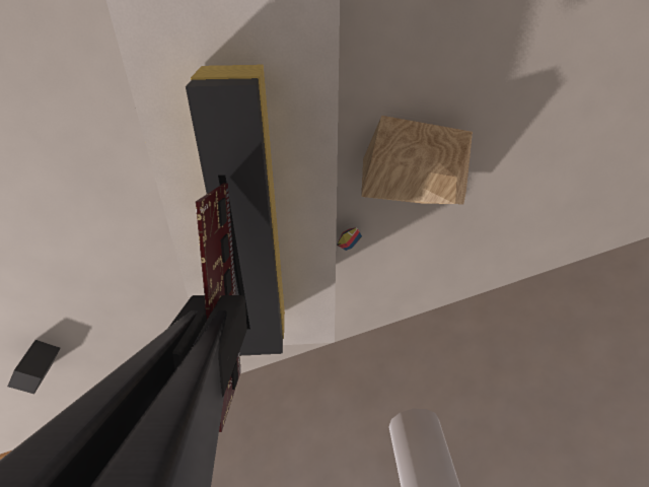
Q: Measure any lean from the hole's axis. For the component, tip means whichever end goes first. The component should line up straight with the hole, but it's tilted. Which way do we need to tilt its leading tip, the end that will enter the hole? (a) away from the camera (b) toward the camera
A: b
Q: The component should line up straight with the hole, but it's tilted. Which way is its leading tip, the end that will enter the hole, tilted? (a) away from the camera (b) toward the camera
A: a
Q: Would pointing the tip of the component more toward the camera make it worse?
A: No
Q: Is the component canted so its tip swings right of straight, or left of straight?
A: Right
